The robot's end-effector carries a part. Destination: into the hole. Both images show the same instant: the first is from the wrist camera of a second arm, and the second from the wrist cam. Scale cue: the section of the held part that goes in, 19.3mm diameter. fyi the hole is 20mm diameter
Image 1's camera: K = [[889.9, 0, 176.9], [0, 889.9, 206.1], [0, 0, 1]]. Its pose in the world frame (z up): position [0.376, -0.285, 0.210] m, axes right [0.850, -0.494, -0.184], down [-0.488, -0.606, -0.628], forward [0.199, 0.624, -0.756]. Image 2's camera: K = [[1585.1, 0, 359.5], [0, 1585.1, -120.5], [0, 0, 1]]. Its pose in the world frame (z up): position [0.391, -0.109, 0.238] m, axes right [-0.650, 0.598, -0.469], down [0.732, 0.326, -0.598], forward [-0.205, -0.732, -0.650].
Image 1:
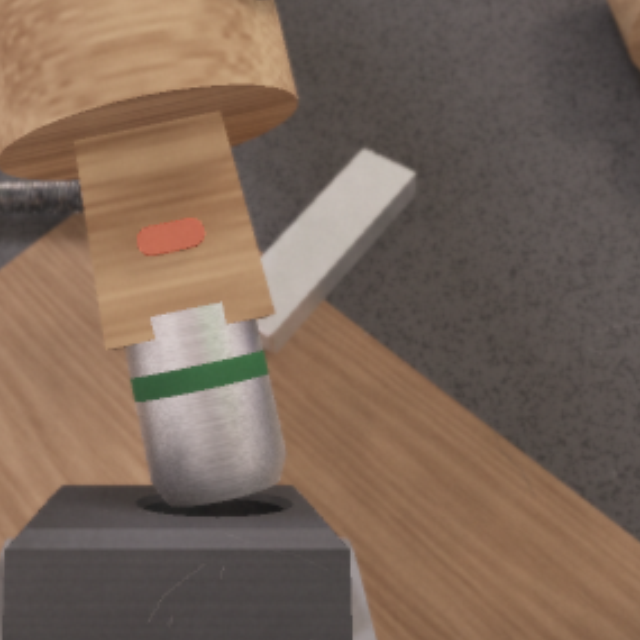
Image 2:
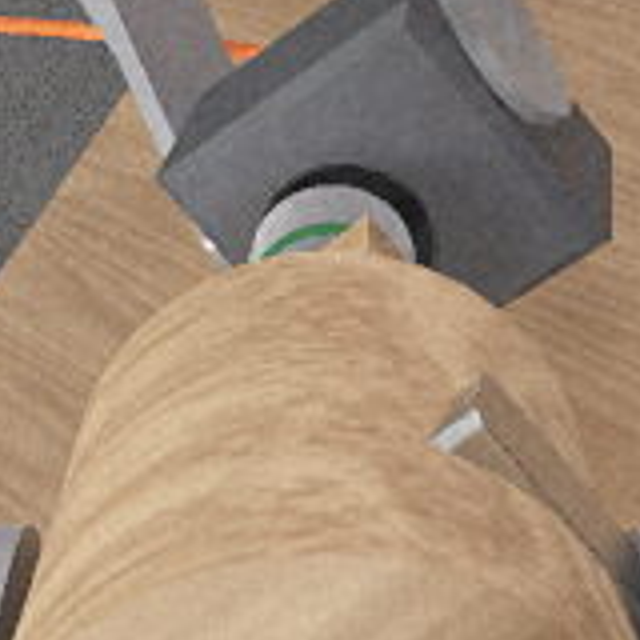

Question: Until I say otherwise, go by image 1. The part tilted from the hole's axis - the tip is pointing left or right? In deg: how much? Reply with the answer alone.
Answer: right, 12 degrees

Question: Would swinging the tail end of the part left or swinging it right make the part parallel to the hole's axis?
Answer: right

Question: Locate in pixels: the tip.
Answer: [223, 490]

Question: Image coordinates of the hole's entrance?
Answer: [213, 502]

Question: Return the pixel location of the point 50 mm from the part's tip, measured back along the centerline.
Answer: [150, 146]

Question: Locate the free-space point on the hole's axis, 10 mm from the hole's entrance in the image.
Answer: [213, 429]

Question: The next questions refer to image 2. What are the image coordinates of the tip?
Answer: [332, 251]

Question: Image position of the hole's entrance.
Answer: [350, 245]

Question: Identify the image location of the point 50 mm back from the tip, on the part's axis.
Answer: [329, 484]

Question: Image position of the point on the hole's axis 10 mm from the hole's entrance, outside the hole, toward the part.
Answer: [336, 291]

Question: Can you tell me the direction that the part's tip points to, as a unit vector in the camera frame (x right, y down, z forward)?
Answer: [-0.01, -0.18, 0.98]

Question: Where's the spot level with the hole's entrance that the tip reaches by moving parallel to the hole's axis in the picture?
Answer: [335, 243]

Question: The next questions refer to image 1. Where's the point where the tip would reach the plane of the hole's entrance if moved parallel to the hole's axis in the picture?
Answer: [223, 503]
